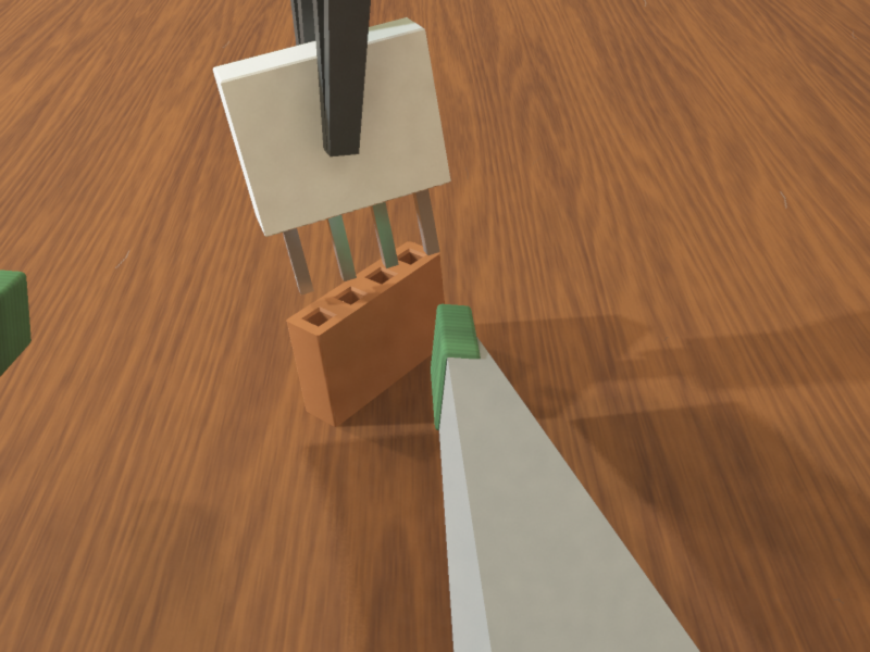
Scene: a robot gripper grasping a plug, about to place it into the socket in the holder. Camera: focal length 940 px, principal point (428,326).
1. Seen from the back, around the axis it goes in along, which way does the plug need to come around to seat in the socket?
Counterclockwise
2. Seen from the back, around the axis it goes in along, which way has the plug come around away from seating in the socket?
Clockwise
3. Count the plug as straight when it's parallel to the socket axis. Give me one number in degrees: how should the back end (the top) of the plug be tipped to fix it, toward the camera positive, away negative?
+3°
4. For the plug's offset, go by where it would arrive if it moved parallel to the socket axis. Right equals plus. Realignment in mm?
-1.1 mm
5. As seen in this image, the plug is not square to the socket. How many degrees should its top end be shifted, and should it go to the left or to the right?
4 degrees, to the right
